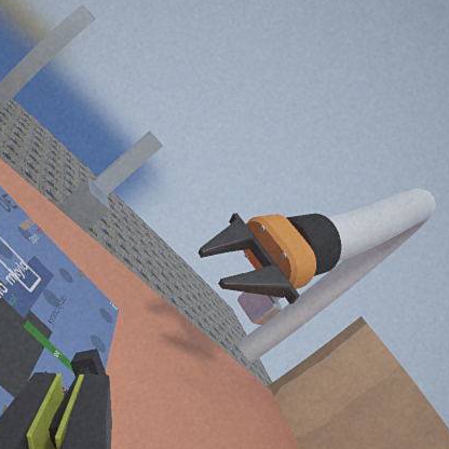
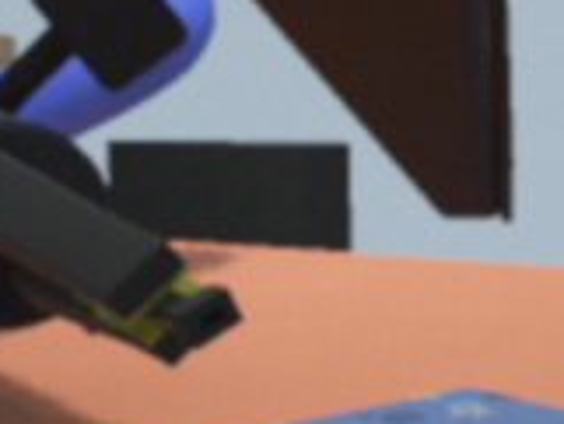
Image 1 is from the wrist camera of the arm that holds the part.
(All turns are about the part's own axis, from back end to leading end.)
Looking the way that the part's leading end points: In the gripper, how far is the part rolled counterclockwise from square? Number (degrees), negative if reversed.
15

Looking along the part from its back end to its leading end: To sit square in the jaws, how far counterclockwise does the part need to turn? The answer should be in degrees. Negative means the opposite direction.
-15

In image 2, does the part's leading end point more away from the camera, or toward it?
toward

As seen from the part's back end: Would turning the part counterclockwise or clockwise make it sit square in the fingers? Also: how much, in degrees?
clockwise, 15°

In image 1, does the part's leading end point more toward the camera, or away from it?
away
